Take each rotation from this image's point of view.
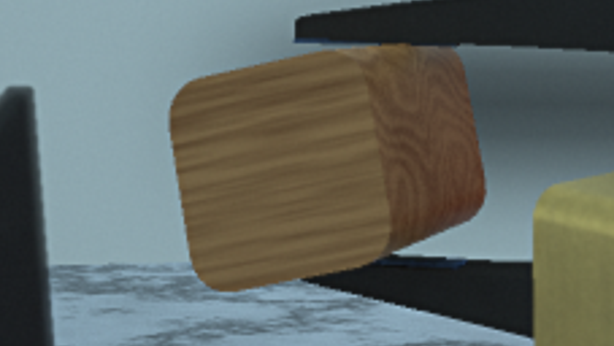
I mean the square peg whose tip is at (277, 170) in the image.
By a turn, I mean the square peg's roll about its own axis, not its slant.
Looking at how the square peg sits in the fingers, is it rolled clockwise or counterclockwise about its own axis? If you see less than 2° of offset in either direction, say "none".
Counterclockwise

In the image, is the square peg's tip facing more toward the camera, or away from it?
Toward
